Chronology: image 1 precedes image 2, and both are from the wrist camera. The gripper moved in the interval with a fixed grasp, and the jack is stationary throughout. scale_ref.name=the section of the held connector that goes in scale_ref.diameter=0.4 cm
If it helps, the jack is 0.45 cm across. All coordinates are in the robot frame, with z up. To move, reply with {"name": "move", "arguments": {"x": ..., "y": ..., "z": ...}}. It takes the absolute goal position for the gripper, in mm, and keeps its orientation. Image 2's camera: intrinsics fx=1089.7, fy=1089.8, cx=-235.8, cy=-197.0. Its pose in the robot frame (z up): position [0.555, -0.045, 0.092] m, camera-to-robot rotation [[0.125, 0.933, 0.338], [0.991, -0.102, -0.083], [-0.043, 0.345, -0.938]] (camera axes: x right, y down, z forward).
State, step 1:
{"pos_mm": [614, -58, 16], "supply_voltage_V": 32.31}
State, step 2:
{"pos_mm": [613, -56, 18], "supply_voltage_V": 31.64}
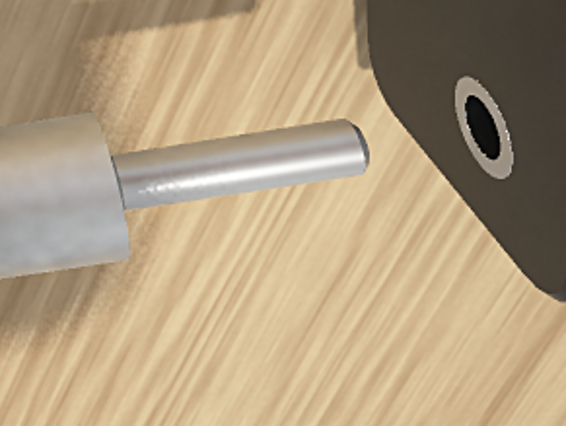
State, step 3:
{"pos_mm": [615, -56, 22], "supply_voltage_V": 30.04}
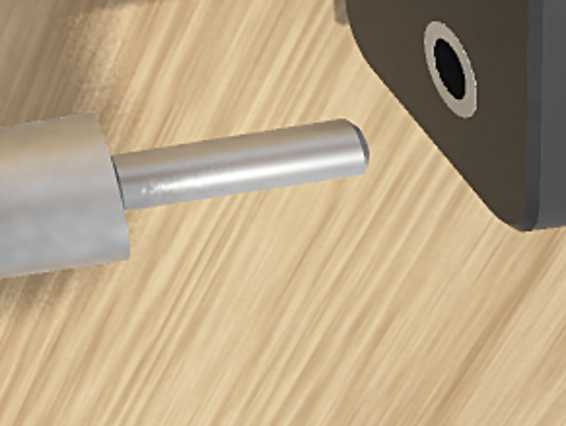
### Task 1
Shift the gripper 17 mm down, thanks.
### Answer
{"name": "move", "arguments": {"x": 615, "y": -56, "z": 5}}
